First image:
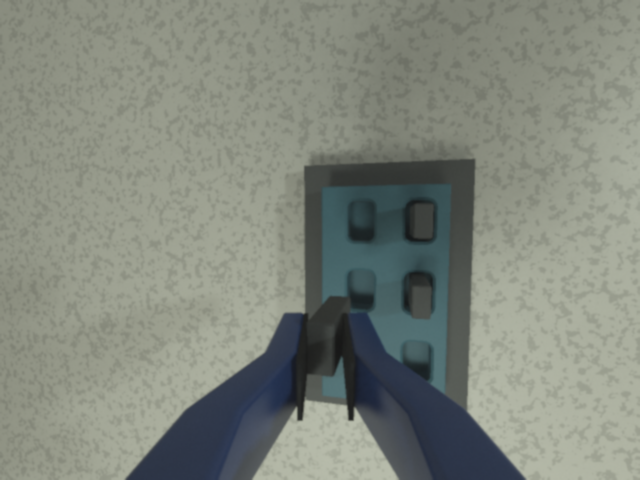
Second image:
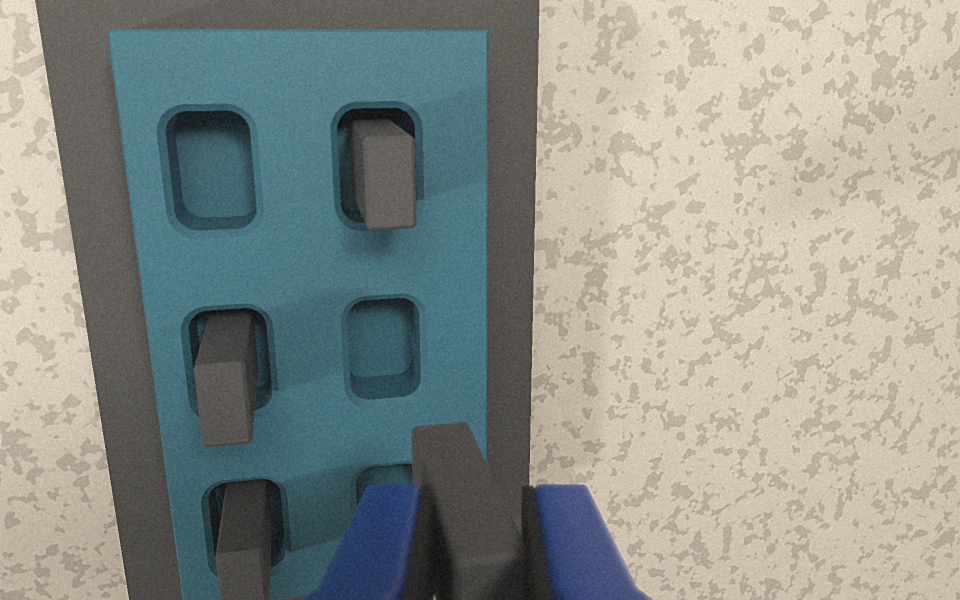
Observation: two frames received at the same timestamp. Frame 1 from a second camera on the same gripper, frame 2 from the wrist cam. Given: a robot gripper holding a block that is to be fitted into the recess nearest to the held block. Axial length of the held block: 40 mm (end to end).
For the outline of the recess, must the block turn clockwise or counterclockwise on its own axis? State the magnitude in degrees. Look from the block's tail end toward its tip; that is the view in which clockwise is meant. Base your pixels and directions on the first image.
0°
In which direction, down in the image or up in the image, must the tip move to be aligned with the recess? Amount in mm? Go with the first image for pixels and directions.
Down, 1 mm
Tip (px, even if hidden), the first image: x=339, y=315
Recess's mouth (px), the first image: x=360, y=290
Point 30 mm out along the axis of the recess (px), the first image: x=354, y=301
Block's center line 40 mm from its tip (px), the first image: x=319, y=349
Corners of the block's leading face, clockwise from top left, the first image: x=330, y=296, x=348, y=297, x=348, y=334, x=330, y=332
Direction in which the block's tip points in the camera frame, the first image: [0.21, -0.07, 0.97]
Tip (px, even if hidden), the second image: x=440, y=469
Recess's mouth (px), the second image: x=385, y=351
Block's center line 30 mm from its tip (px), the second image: x=476, y=571
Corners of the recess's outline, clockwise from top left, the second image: x=346, y=303, x=419, y=298, x=422, y=397, x=351, y=404
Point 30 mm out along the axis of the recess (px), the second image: x=401, y=402
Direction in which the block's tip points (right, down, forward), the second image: [-0.21, -0.30, 0.93]
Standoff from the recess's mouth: 59 mm
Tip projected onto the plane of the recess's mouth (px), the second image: x=398, y=353
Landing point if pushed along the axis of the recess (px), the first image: x=355, y=289
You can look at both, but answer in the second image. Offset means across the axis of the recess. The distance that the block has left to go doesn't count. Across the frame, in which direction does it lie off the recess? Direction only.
right
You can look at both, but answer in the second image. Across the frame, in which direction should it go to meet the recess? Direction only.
left
